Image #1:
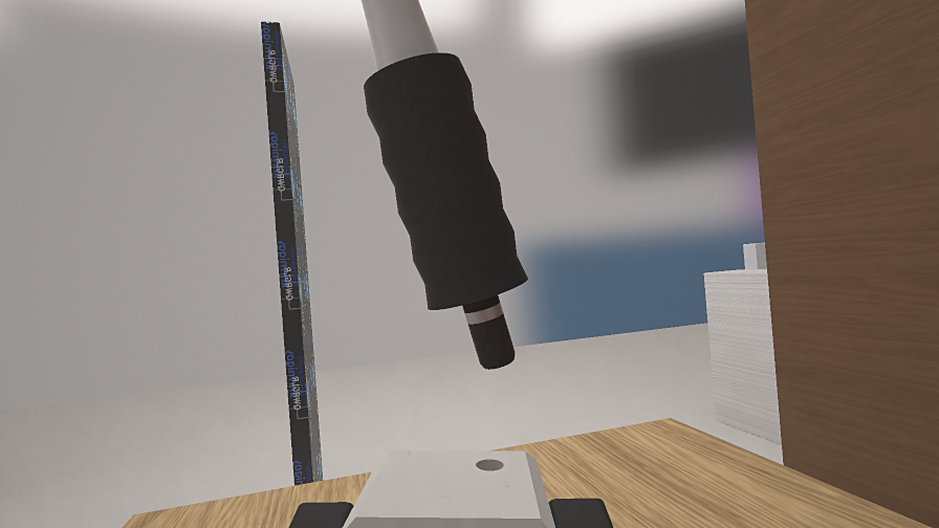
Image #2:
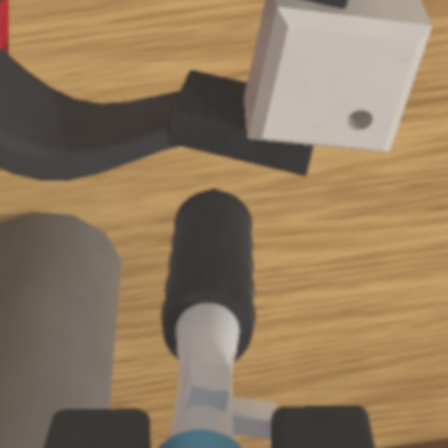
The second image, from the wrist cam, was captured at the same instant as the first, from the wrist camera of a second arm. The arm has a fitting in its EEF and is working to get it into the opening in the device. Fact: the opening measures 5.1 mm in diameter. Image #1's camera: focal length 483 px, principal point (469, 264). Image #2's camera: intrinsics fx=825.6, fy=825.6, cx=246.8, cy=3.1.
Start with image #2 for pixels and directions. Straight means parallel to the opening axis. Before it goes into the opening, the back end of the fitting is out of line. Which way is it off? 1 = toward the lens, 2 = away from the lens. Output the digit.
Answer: 1

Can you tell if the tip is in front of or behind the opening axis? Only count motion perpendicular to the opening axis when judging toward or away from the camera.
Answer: in front

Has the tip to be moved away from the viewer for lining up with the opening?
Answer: yes
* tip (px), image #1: (499, 363)
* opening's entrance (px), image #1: (489, 464)
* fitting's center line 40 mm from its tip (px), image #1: (399, 31)
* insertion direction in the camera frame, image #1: [0.00, 1.00, 0.00]
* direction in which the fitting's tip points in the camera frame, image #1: [0.29, 0.95, 0.08]
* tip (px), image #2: (214, 198)
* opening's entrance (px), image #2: (360, 120)
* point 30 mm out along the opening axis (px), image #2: (390, 236)
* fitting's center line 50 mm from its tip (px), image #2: (203, 418)
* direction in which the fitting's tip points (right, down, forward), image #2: [-0.01, -0.25, 0.97]
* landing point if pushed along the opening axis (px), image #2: (212, 107)
